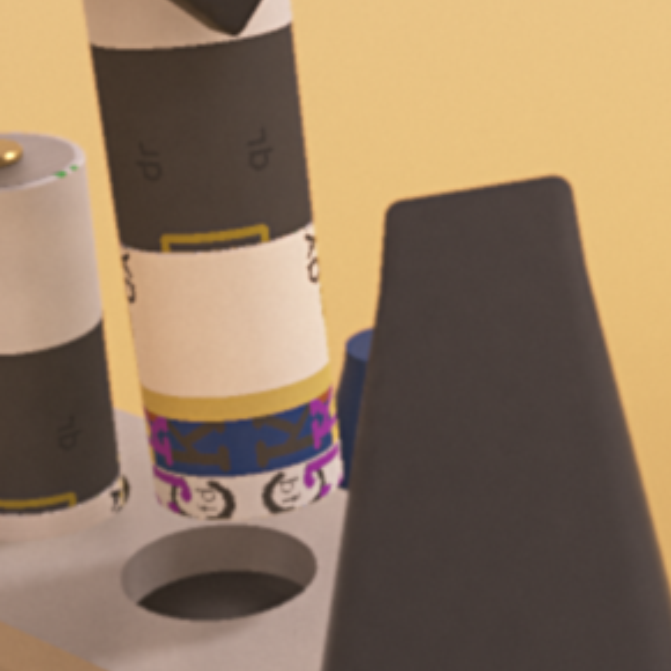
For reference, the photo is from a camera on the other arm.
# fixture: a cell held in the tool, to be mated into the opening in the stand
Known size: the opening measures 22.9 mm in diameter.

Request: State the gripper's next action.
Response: Swing the cell's rear end 3 degrees right and 7 degrees closer to the camera, pivoting on its lower end. Move the cell 0.43 cm left and 0.19 cm farther from the camera. Then slide it straight in.
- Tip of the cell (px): (249, 487)
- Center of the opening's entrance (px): (219, 570)
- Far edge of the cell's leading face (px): (246, 456)
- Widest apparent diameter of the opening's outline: 197 px
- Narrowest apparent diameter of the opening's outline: 96 px
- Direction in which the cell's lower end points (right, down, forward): [0.09, 0.91, 0.41]
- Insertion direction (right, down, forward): [0.03, 0.86, 0.51]
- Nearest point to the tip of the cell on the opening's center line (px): (211, 482)
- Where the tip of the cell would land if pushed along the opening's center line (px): (256, 575)
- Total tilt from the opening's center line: 7 degrees
